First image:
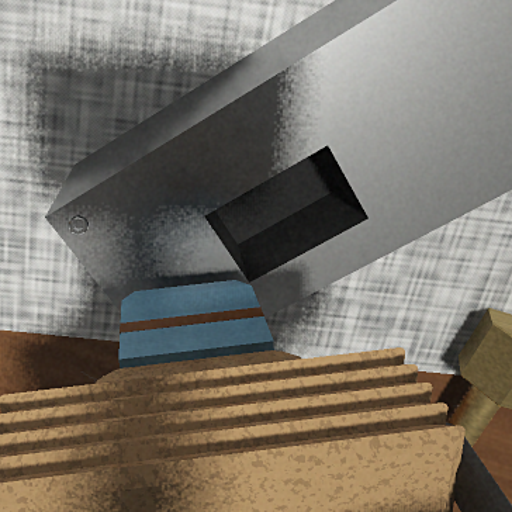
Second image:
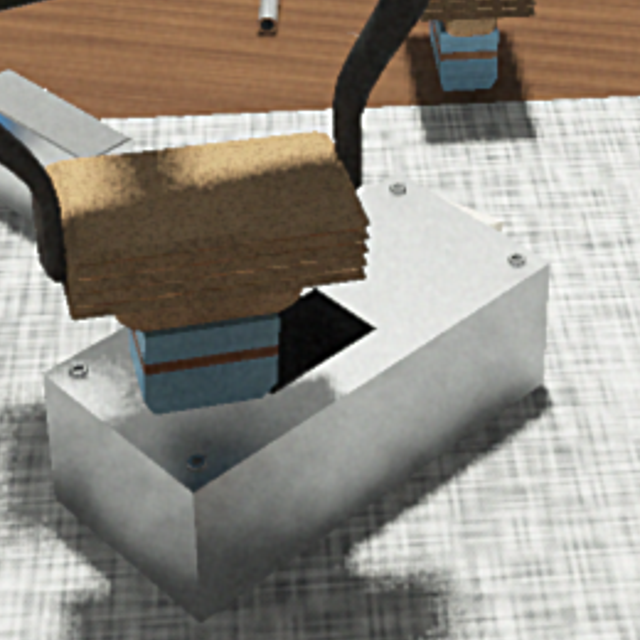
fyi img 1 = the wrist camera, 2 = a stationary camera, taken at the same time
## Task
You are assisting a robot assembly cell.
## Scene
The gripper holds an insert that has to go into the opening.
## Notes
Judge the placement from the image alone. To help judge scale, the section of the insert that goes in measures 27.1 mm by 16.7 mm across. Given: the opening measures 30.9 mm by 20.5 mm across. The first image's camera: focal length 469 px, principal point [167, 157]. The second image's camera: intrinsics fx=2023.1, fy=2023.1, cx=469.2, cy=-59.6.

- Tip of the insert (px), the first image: [187, 311]
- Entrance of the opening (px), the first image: [286, 217]
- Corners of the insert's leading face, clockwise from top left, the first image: [134, 291], [235, 279], [238, 331], [141, 342]
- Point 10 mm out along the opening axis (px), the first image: [298, 238]
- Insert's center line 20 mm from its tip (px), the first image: [198, 381]
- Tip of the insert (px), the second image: [201, 384]
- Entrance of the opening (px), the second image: [294, 339]
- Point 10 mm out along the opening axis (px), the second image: [293, 302]
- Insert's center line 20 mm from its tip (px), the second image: [203, 308]
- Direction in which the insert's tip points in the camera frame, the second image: [-0.08, 0.88, 0.47]
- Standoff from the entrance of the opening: 7.6 mm
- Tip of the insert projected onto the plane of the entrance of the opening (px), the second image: [203, 412]
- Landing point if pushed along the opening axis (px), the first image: [186, 291]
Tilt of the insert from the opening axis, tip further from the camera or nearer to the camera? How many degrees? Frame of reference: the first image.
Nearer, 1°
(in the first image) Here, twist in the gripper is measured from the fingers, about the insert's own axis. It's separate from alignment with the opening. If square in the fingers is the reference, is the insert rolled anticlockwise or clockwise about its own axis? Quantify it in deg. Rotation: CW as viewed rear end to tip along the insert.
Clockwise, 11°
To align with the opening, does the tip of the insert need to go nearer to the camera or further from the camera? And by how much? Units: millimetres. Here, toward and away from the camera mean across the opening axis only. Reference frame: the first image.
Nearer, 12.6 mm
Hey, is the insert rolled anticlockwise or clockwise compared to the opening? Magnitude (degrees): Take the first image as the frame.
Clockwise, 27°
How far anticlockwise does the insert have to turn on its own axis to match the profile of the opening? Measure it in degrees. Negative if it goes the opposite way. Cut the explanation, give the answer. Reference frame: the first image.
27
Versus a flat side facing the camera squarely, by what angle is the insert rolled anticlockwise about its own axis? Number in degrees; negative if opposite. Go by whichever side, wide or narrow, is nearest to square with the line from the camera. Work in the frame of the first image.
-3
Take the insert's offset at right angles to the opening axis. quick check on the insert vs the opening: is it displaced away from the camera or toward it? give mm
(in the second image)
toward the camera, 21.9 mm
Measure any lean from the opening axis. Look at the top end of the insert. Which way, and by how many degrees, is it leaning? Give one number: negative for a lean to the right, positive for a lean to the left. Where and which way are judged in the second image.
-3°
